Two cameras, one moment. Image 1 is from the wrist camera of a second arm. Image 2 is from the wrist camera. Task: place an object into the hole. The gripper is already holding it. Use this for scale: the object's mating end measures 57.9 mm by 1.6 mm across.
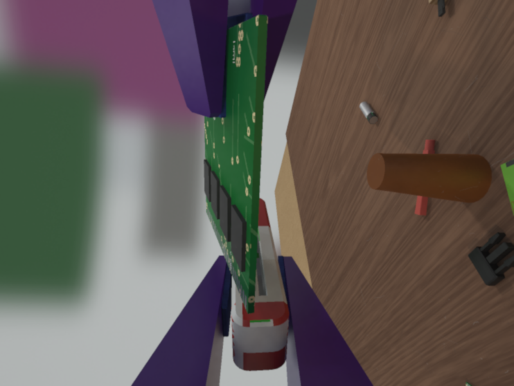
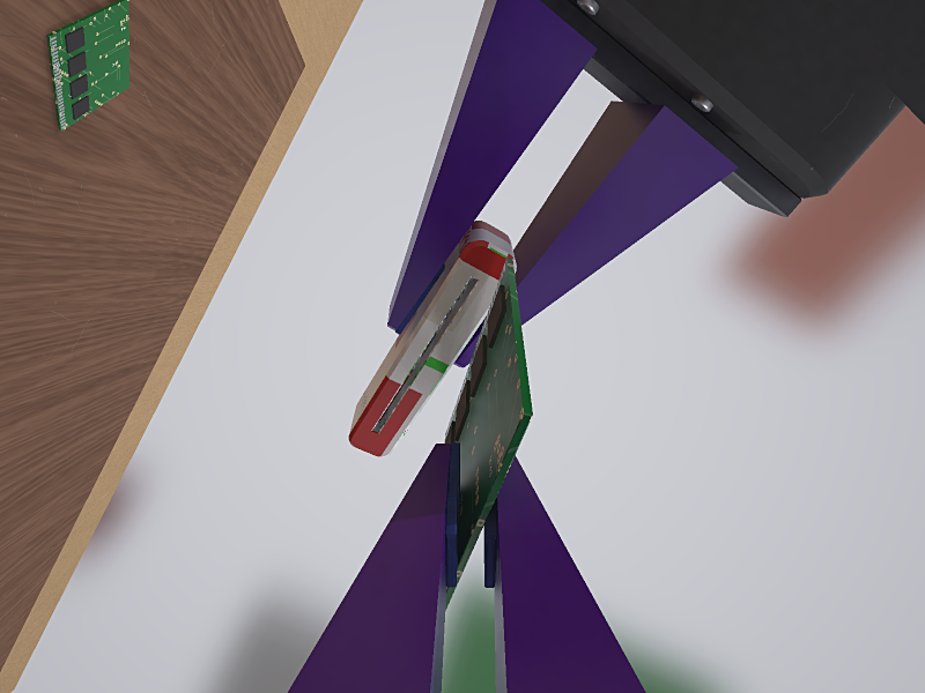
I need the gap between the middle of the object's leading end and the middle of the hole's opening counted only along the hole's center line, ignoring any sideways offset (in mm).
3.1 mm
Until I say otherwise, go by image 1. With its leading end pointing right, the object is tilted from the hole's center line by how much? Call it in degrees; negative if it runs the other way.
-2
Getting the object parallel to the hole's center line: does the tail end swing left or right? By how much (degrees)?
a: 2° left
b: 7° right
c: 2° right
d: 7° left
a
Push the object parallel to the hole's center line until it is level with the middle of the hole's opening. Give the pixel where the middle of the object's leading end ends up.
[224, 258]
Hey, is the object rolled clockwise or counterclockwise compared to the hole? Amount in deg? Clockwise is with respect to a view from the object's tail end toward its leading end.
Counterclockwise, 14°
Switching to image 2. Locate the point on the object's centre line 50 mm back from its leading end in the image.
[474, 489]
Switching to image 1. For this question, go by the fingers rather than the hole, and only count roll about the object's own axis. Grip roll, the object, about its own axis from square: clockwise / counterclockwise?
Clockwise
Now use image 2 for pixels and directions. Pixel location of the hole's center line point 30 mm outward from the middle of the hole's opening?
[414, 431]
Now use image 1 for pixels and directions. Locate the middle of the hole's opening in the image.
[256, 239]
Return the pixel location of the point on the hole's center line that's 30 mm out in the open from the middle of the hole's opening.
[256, 157]
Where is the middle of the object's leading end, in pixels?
[224, 250]
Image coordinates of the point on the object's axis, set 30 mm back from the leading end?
[224, 158]
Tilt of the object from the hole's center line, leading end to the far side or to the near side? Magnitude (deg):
Near side, 1°
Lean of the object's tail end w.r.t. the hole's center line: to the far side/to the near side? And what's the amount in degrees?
Far side, 1°
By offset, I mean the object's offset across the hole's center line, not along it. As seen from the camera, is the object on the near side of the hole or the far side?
near
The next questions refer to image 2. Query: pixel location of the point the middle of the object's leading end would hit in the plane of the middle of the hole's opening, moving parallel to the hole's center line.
[475, 348]
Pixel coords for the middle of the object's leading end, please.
[475, 354]
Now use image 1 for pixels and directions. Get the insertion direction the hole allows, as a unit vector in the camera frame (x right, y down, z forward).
[-0.01, 0.92, 0.38]
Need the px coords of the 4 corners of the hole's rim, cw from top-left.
[250, 205], [254, 205], [266, 293], [259, 293]
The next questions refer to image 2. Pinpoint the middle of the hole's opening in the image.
[421, 361]
